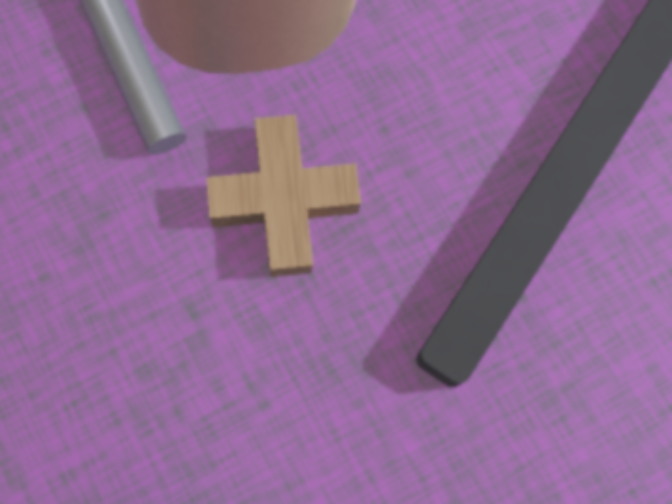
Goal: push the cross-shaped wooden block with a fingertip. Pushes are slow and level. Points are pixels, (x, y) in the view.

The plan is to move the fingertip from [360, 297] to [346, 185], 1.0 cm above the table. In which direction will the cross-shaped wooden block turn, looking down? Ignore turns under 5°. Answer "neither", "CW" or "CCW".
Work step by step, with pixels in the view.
In the view, it goes mostly up.
The center of mass is at [283, 196].
The push's line passes right of the center of mass.
Pushing up, right of the center of mass, turns it counterclockwise.
Answer: CCW
